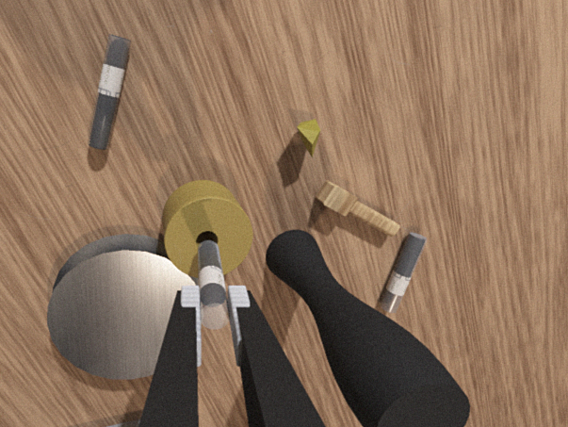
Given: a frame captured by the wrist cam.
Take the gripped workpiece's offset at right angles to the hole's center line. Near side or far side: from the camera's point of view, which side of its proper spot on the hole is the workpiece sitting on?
Far side

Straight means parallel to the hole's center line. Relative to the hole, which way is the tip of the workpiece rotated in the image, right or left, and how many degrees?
Right, 5.5 degrees

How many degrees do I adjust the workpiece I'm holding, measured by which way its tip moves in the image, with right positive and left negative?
-5.5°

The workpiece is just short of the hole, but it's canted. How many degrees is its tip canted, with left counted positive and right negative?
-5.5°

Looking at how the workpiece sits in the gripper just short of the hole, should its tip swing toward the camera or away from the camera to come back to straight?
Its tip should swing 4.7° toward the camera.

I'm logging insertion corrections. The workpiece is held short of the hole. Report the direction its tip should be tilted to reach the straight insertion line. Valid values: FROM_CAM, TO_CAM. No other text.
TO_CAM

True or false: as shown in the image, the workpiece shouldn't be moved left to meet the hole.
True

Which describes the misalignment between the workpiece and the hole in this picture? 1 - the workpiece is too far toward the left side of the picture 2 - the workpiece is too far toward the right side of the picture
1

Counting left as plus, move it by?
-0.9 mm
